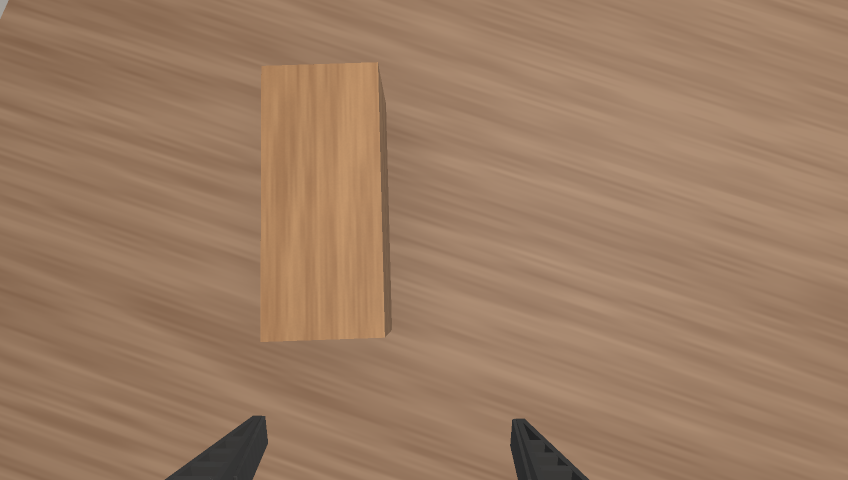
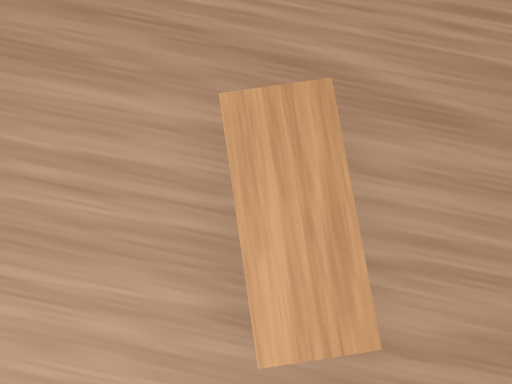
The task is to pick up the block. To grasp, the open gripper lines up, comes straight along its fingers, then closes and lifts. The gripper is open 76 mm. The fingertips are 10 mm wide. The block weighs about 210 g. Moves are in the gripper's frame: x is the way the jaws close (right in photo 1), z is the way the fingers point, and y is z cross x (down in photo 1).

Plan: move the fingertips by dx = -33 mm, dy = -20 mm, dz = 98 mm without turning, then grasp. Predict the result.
It's held firmly, and lifts cleanly.

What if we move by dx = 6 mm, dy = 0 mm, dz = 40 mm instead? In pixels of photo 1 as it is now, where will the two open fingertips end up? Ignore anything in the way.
[314, 359] and [510, 361]

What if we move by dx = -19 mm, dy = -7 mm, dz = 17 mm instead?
[225, 378] and [448, 381]
